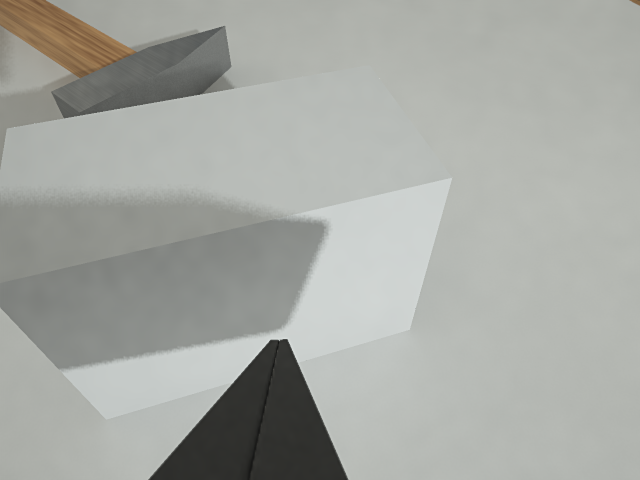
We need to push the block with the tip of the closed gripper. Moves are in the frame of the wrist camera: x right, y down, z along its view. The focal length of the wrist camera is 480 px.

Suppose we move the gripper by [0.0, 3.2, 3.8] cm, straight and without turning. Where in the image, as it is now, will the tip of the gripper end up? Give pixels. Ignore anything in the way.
[289, 420]

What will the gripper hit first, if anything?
Nothing

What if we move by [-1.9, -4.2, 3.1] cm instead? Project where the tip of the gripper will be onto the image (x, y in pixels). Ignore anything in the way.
[229, 204]

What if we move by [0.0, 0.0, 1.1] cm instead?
[283, 344]

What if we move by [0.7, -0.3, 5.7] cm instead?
[309, 311]

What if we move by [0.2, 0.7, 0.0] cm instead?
[288, 378]
